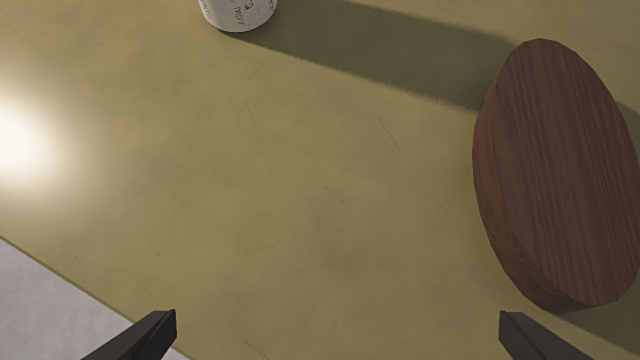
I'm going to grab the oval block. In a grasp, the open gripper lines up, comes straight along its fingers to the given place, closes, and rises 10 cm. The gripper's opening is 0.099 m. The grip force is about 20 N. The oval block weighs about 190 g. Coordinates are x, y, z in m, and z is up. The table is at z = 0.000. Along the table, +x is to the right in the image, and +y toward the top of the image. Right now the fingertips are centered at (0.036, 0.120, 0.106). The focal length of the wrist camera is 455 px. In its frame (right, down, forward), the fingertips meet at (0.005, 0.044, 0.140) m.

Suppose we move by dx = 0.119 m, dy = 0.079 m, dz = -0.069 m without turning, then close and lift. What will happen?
It's held firmly, and lifts cleanly.

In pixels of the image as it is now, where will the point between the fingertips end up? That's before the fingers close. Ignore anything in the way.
(569, 171)

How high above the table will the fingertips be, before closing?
0.036 m
